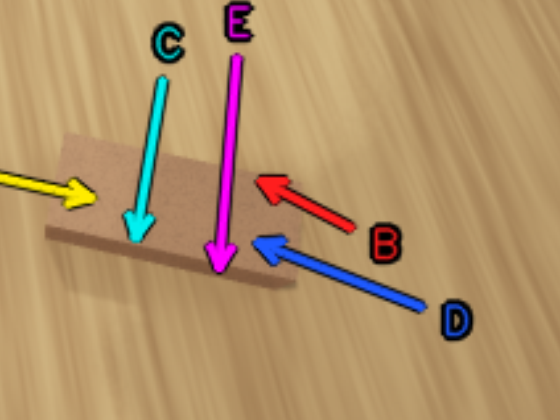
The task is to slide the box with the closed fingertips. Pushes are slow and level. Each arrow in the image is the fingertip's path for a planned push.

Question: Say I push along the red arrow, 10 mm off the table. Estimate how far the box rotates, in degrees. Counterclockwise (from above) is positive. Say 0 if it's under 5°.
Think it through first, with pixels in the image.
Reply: The push goes from (350, 227) to (261, 181).
In the image, it goes mostly left.
The center of mass is at (169, 211).
The push's line passes above the center of mass.
Pushing left, above the center of mass, turns it counterclockwise.
Answer: 21
